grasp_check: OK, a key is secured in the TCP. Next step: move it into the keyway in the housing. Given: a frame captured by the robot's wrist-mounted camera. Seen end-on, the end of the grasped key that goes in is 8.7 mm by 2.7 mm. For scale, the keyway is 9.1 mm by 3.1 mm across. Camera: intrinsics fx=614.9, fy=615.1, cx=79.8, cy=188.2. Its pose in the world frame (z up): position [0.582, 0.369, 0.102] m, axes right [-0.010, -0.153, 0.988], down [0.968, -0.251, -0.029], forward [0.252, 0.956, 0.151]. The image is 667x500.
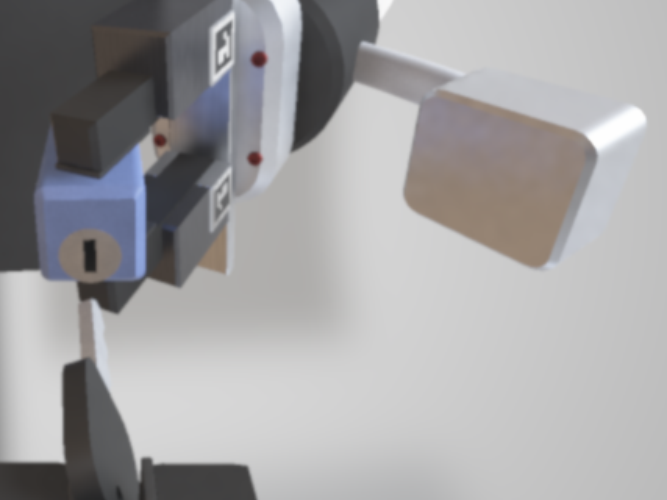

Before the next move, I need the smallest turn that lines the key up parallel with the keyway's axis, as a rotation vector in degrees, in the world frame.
[4, 1, -1]
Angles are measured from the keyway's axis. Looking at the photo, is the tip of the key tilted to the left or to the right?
To the left.
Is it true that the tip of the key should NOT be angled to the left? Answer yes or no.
yes
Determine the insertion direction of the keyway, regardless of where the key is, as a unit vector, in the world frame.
[-0.20, 0.96, 0.19]
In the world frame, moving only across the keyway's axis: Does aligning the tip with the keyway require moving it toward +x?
Yes
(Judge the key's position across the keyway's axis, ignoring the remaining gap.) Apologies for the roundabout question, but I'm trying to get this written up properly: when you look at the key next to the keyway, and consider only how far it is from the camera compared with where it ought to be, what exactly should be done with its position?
Move it farther from the camera
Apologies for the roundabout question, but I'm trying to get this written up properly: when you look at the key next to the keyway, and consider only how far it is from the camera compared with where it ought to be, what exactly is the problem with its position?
It's too close to the camera
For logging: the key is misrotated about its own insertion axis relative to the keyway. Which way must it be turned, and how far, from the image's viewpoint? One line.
clockwise 18 degrees
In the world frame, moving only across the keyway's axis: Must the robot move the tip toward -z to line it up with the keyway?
Yes
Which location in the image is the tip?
[91, 308]
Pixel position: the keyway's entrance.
[90, 256]
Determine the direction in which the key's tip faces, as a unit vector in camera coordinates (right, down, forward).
[-0.04, -0.46, 0.89]
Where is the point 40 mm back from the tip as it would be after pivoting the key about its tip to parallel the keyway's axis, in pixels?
[85, 483]
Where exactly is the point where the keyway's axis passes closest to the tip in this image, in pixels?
[87, 316]
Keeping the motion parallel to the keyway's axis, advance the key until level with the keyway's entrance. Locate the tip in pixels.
[93, 248]
